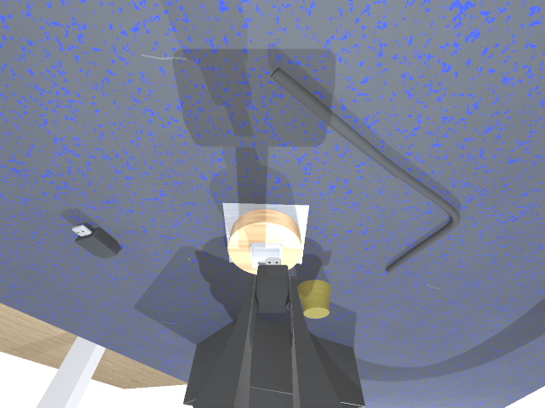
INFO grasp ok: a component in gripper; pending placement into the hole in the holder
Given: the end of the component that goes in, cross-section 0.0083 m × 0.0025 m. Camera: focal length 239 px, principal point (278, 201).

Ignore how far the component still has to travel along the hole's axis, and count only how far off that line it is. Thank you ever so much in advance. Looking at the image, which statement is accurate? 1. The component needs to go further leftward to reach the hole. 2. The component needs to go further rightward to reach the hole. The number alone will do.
1
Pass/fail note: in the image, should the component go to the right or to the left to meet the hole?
To the left
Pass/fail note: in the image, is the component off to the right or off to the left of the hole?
Off to the right
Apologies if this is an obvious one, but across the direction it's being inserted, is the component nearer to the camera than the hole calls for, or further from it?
nearer
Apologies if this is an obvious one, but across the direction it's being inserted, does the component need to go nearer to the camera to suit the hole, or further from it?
further
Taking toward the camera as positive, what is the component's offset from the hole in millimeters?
6.0 mm
